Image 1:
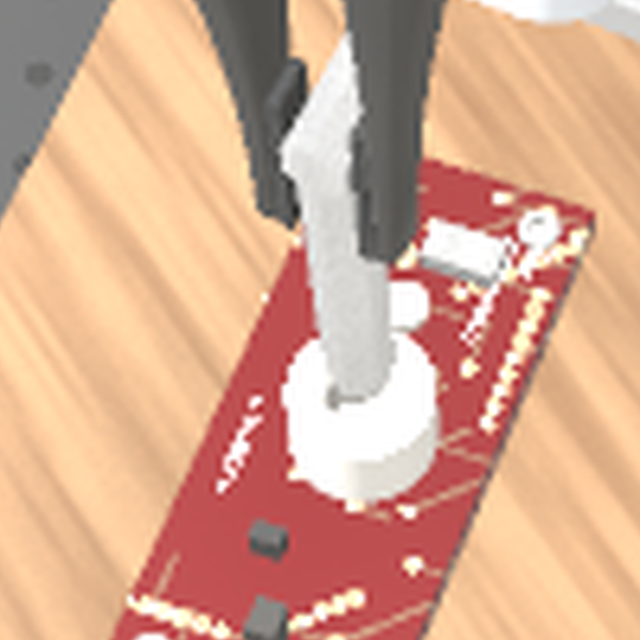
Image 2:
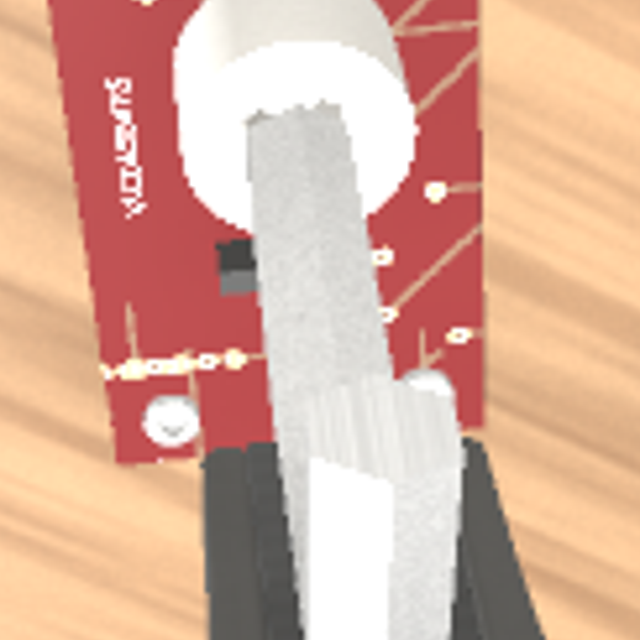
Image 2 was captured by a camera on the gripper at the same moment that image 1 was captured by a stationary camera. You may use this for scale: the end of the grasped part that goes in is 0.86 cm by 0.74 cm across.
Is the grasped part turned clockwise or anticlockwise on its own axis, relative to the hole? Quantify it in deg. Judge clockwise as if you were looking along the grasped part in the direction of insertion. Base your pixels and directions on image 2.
Clockwise, 4 degrees
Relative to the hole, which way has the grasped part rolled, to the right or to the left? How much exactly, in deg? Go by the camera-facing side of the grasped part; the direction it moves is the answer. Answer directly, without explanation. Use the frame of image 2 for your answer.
Right, 4 degrees
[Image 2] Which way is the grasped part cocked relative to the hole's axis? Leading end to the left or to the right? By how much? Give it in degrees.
Right, 1 degree
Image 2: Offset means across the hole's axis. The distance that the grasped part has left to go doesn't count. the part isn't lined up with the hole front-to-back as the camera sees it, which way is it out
forward, toward the camera
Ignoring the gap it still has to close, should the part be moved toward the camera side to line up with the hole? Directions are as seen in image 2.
No
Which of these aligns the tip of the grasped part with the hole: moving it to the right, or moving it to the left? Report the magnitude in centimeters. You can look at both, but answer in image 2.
Right, 0.02 cm
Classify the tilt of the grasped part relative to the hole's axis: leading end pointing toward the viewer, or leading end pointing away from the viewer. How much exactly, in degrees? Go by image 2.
Toward, 1 degree
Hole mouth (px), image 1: (360, 391)
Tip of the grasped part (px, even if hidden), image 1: (361, 369)
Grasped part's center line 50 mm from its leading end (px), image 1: (332, 150)
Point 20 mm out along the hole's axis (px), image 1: (354, 308)
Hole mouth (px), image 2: (298, 142)
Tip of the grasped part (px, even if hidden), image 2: (296, 146)
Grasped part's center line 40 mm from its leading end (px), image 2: (350, 521)
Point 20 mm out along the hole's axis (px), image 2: (327, 300)
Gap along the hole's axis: 0.27 cm
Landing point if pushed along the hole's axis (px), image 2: (293, 127)
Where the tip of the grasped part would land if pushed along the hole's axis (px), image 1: (362, 380)
